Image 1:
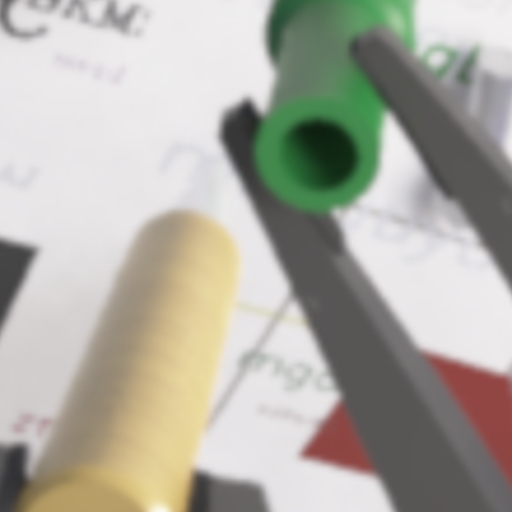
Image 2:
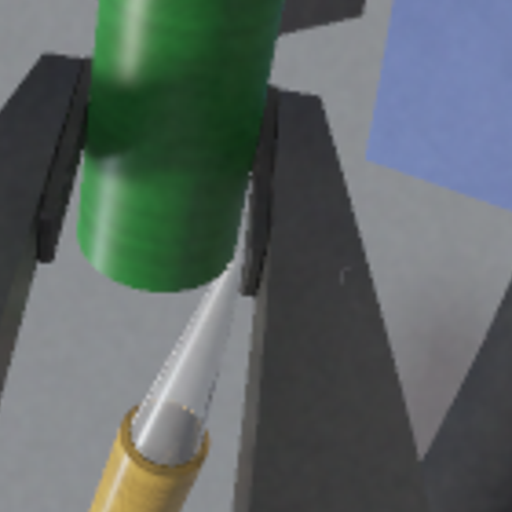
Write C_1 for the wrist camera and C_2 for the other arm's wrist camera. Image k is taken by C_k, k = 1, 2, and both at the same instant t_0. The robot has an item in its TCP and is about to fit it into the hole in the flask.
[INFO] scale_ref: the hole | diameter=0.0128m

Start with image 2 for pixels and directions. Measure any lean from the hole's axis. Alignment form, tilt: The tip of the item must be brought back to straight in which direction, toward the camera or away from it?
The tip must be brought back 6° away from the camera.
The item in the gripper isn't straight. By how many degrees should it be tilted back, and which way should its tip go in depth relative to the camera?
6°, tip away from the camera
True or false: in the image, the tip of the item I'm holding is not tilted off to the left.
True
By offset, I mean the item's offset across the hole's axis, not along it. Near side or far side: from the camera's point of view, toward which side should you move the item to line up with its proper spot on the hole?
Near side
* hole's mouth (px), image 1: (318, 155)
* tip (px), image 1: (217, 162)
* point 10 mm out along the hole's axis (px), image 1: (314, 182)
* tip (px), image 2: (238, 255)
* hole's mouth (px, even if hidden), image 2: (156, 236)
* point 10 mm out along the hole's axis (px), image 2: (148, 293)
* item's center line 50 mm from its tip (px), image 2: (159, 450)
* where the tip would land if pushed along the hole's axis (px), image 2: (250, 198)
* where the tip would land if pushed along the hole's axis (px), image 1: (225, 136)
